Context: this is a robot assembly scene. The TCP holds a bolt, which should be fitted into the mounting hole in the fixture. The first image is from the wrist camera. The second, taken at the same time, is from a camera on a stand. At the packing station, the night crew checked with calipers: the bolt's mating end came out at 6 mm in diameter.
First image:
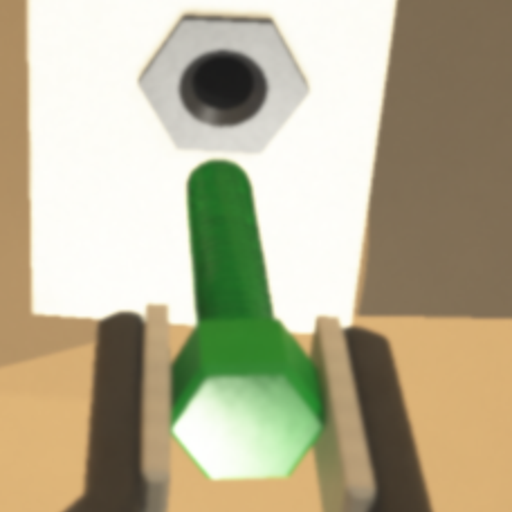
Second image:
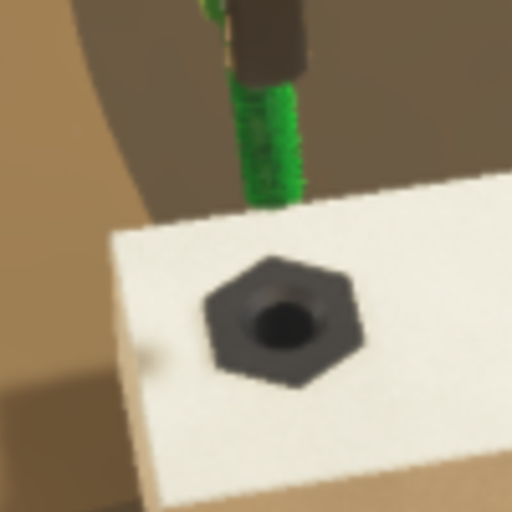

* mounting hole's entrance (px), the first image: (223, 89)
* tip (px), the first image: (218, 186)
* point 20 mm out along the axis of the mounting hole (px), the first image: (224, 198)
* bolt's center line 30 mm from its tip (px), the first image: (245, 412)
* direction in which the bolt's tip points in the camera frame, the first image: [0.07, -0.42, 0.90]
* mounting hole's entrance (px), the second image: (283, 317)
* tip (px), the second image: (274, 191)
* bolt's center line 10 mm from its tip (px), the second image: (264, 116)
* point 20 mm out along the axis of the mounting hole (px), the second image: (279, 179)
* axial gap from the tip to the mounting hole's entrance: 19.1 mm
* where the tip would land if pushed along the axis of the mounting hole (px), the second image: (278, 322)
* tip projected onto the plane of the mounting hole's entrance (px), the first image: (217, 83)
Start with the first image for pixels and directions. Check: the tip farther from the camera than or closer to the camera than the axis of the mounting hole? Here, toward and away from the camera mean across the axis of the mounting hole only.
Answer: closer
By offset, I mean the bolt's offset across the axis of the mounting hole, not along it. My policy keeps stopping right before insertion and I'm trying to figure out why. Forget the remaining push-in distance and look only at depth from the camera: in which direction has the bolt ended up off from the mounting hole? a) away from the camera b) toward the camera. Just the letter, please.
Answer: b
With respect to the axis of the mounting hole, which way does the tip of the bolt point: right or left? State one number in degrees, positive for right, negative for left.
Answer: -3
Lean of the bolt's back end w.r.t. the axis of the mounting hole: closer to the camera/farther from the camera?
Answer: closer
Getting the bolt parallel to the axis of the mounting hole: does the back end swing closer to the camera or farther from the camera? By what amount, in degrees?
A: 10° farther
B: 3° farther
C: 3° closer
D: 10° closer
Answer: B
